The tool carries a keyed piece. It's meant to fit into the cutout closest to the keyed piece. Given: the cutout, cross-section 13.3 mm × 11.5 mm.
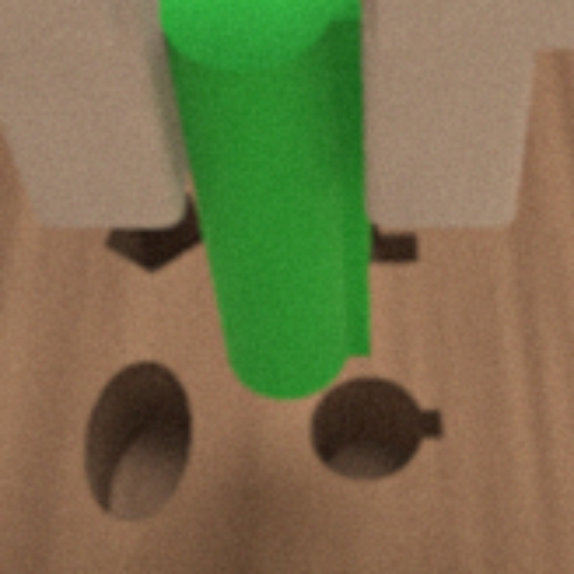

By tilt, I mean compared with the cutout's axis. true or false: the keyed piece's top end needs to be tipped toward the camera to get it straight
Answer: false

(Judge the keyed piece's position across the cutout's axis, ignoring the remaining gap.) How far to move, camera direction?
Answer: 1 mm away from the camera.

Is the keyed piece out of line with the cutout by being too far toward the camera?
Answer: Yes

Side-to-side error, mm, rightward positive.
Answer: -6 mm

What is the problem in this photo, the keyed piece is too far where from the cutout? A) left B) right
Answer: A

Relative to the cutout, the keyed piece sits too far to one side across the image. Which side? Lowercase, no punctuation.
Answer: left
